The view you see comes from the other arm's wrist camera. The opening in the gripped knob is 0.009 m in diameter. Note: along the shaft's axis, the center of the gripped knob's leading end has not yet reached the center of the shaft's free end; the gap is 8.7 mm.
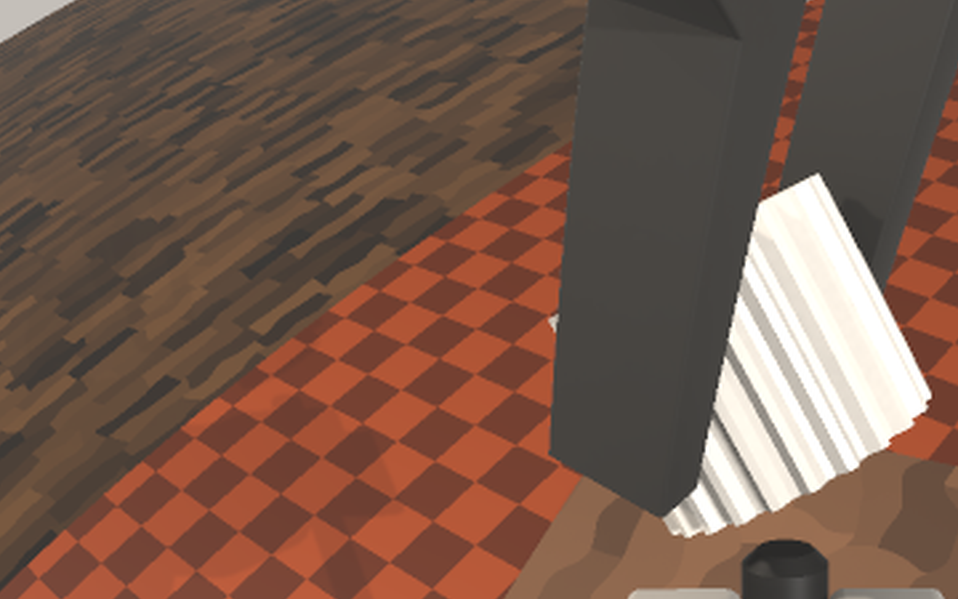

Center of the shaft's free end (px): [785, 548]
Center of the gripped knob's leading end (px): [798, 457]
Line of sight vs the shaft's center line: 71.1°
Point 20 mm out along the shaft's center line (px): [785, 344]
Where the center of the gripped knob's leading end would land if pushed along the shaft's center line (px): [797, 542]
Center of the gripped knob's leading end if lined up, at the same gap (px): [785, 462]
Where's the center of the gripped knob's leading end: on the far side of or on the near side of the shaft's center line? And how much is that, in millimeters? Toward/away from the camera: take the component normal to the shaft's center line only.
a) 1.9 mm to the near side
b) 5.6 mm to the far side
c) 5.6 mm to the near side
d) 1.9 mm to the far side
d
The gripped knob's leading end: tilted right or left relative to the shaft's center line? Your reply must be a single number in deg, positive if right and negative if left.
27.6
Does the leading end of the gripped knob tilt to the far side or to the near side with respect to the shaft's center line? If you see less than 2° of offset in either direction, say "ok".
ok
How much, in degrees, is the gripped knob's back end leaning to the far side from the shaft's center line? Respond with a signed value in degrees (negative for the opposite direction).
-0.4
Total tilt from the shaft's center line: 27.6°
